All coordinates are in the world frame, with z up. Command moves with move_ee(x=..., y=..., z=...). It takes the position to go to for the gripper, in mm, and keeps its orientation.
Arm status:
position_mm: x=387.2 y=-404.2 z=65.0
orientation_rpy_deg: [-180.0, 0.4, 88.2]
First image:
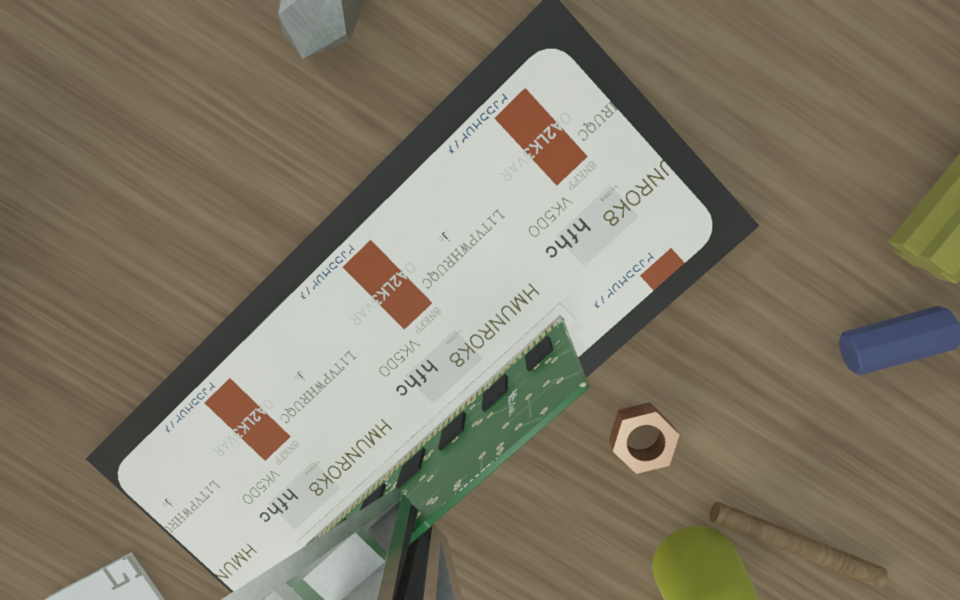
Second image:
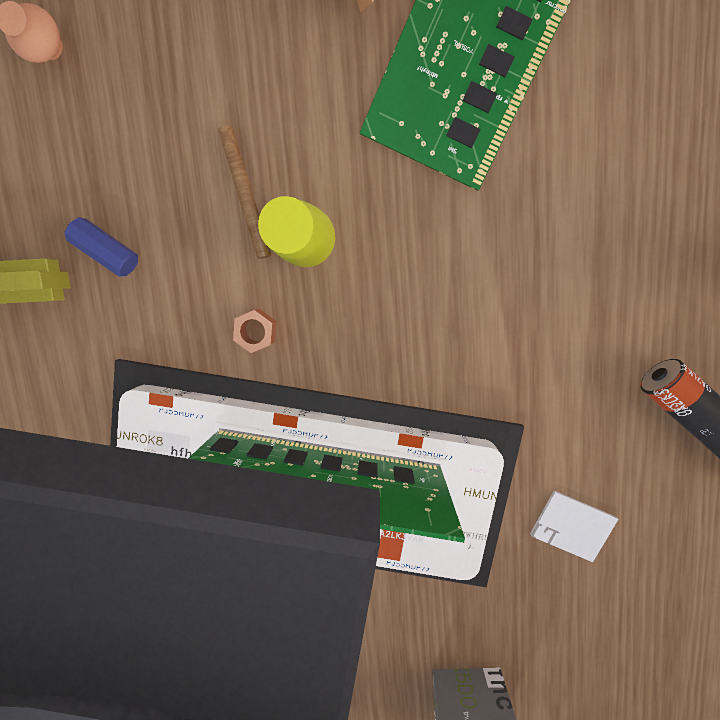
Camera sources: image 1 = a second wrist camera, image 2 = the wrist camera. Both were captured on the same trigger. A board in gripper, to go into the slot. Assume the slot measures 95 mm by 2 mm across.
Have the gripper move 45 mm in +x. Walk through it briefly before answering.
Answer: Now at x=387.2 y=-404.2 z=65.0
Move by x=45.0 y=0.0 z=0.0
x: 387.2 + 45.0 = 432.2
y: -404.2 + 0.0 = -404.2
z: 65.0 + 0.0 = 65.0
So: move_ee(x=432.2, y=-404.2, z=65.0)
